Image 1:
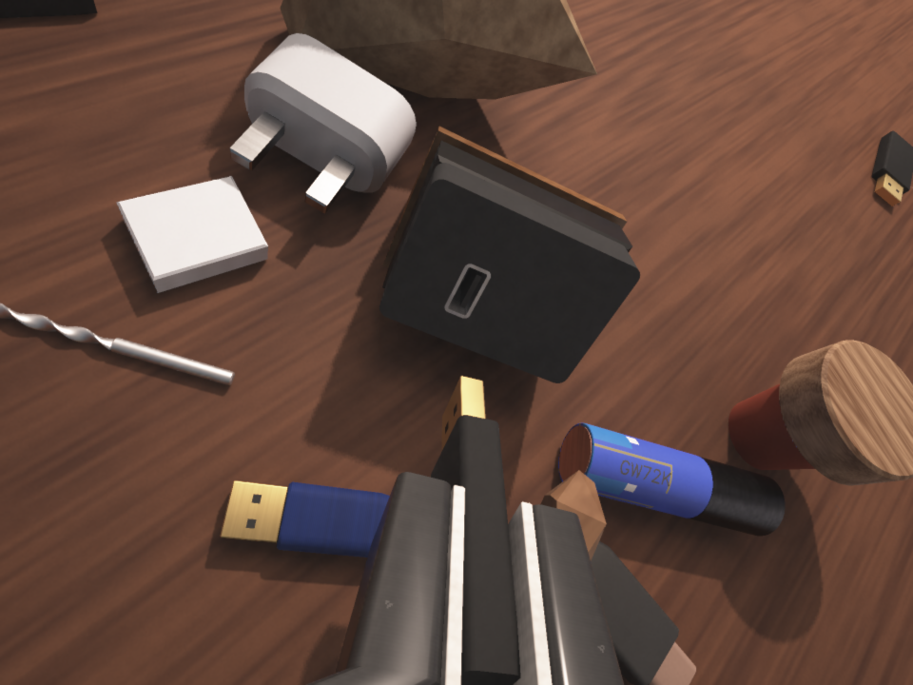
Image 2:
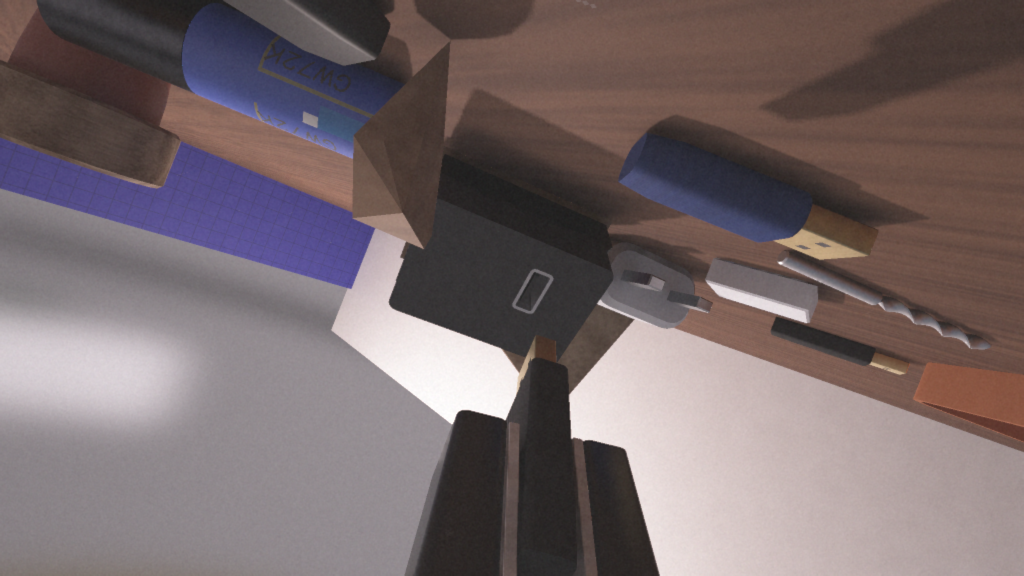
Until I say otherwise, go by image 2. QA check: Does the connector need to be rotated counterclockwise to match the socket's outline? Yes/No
No
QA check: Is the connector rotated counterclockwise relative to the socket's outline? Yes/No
Yes
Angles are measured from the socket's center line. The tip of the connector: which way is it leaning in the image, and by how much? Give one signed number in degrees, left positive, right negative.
-2°
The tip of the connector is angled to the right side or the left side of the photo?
It is angled to the right side.
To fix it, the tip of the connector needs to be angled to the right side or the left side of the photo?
It needs to be angled to the left side.
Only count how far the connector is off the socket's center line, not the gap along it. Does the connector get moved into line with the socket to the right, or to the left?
left
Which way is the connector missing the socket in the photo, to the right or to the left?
It's missing it to the right.
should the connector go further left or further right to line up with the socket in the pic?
further left
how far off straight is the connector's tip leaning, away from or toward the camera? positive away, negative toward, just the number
+7°
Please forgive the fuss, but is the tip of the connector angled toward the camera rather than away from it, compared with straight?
No
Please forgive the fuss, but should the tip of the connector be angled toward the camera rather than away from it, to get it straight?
Yes
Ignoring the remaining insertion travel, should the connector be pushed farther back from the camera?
Yes.
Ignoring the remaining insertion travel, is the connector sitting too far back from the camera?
No.
